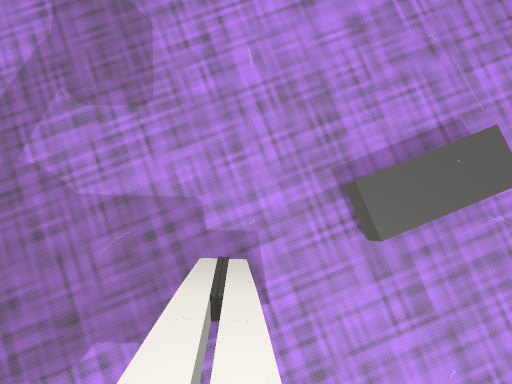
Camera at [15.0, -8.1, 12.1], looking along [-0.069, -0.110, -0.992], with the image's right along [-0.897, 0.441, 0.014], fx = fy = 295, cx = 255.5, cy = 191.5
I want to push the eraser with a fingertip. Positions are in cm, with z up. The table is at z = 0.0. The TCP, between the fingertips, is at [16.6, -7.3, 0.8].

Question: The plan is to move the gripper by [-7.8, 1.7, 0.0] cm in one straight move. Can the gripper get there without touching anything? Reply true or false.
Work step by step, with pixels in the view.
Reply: Path of the gripper's tip: [223, 268] to [425, 217]
Height above the table: 0.8 cm to 0.8 cm
After 4.9 cm, a finger hits the eraser at [377, 228].
Answer: false

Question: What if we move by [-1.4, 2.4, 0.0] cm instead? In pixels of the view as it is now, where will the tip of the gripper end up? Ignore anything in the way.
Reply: [284, 310]
